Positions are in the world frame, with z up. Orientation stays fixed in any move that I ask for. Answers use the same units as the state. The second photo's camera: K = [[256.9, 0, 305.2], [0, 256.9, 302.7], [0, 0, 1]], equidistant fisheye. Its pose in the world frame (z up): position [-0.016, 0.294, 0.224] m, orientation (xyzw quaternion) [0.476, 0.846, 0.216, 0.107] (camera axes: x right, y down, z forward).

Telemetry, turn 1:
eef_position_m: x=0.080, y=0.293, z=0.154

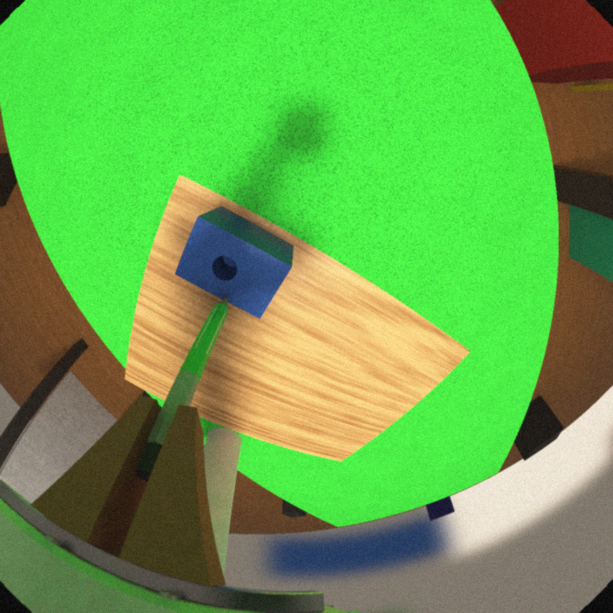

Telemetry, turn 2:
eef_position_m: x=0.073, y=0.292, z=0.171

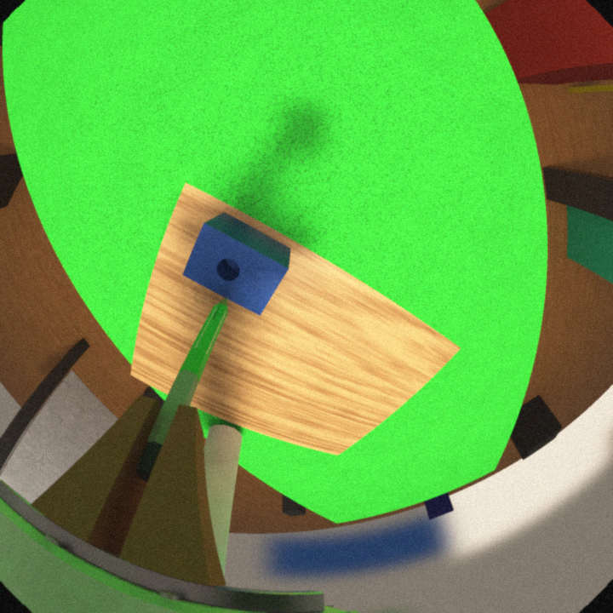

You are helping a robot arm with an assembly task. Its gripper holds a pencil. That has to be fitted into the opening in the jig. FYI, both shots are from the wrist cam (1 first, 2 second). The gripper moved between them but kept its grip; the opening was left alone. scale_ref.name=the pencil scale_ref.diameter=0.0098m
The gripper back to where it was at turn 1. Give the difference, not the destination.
x=0.007, y=0.001, z=-0.017
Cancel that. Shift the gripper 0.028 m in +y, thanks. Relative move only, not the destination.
x=0.000, y=0.028, z=0.000
